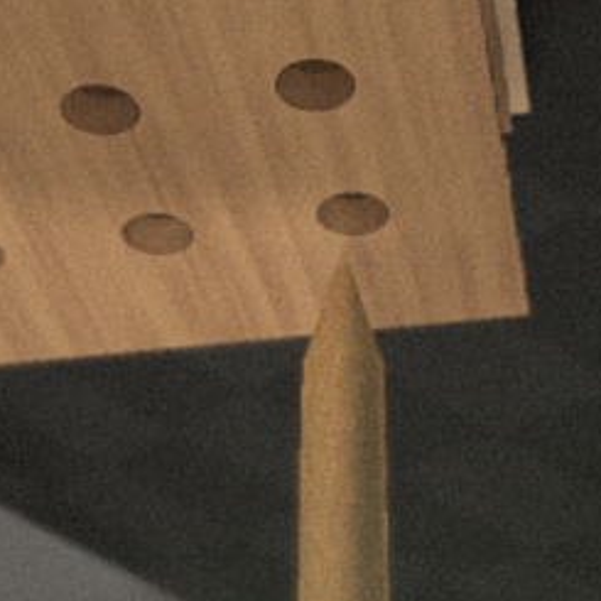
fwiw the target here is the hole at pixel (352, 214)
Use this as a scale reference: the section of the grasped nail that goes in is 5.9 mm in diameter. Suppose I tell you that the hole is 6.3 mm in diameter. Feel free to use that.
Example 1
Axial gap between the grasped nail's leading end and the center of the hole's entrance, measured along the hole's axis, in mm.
12 mm
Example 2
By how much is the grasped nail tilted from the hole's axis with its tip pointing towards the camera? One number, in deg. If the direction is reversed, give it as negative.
0
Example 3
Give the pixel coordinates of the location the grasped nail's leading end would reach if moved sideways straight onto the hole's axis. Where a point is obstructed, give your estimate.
(353, 330)
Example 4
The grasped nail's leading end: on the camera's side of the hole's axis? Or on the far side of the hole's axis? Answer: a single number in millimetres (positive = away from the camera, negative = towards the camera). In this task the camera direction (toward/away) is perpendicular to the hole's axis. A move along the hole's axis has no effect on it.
-9
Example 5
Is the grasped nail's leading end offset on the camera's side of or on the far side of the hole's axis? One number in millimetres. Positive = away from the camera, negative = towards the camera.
-9
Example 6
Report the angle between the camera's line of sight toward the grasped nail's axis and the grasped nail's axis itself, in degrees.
56°
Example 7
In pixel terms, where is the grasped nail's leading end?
(343, 264)
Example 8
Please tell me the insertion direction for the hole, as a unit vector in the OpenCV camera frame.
[0.00, -0.76, 0.65]
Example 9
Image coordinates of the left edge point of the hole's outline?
(315, 214)
